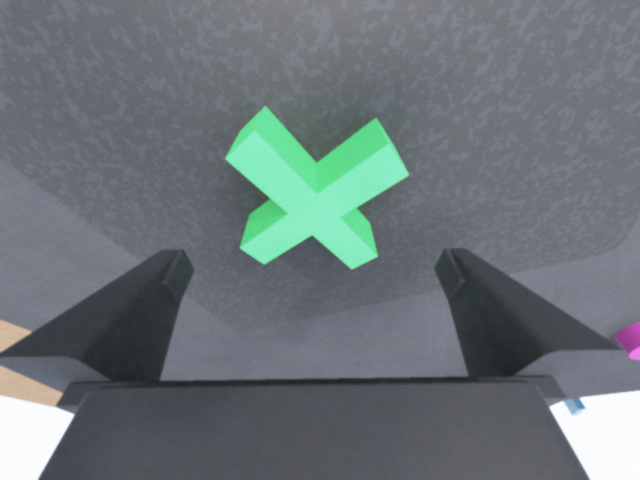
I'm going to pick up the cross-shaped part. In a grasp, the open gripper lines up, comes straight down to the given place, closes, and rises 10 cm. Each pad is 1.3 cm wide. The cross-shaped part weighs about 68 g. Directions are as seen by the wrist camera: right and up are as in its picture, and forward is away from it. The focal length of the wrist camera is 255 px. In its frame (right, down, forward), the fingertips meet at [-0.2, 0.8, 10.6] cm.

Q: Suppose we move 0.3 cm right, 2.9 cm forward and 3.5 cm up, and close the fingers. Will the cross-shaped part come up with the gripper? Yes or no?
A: Yes

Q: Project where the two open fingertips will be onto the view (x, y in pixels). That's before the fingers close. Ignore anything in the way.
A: [224, 188] and [419, 188]

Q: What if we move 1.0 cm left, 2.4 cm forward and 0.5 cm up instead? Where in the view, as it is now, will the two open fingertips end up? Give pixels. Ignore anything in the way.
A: [193, 246] and [396, 245]

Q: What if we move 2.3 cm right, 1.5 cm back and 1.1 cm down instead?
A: [234, 293] and [521, 290]

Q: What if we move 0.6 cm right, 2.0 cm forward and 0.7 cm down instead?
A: [223, 271] and [432, 269]

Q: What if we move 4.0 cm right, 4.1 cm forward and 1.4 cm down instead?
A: [295, 278] and [474, 276]

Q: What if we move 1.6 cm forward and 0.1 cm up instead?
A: [206, 255] and [423, 254]

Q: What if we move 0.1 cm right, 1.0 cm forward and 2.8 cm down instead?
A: [204, 318] and [430, 316]

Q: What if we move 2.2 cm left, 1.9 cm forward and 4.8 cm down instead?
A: [164, 355] and [376, 352]
